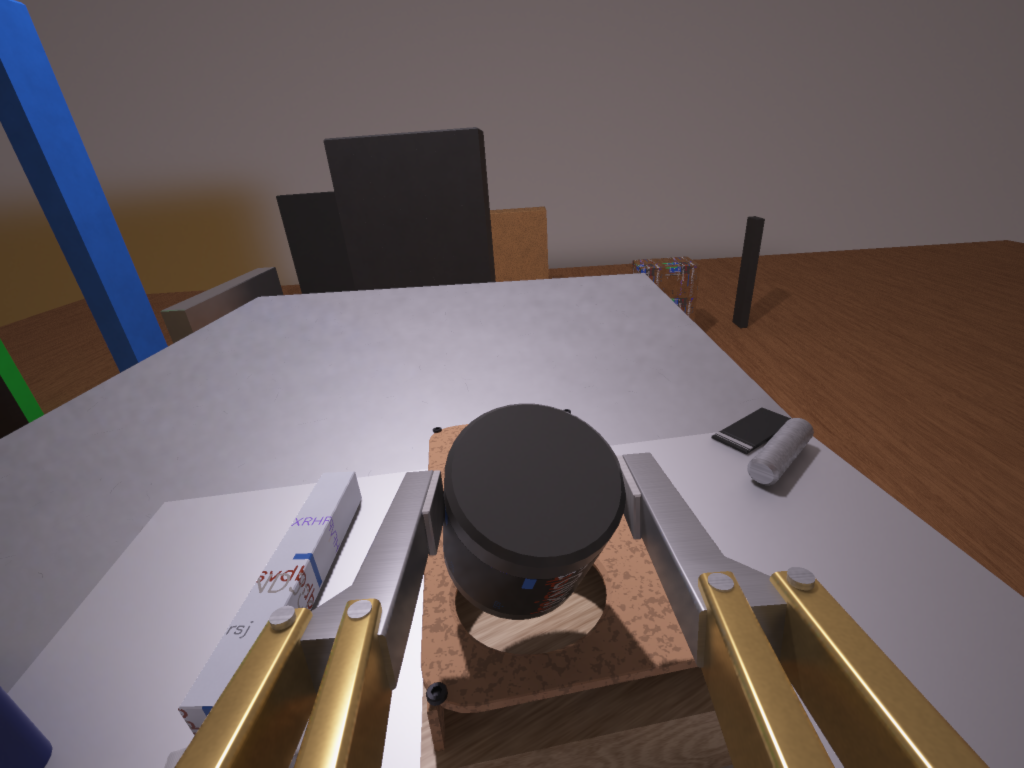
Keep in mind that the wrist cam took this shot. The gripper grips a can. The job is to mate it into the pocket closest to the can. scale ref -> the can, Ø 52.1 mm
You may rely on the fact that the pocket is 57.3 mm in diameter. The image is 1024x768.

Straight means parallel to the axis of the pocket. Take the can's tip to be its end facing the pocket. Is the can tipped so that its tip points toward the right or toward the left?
Its tip points toward the left.
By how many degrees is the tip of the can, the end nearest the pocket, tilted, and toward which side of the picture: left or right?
9.7° to the left
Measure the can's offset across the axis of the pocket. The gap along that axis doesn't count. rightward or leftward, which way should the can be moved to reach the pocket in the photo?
rightward
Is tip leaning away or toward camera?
away
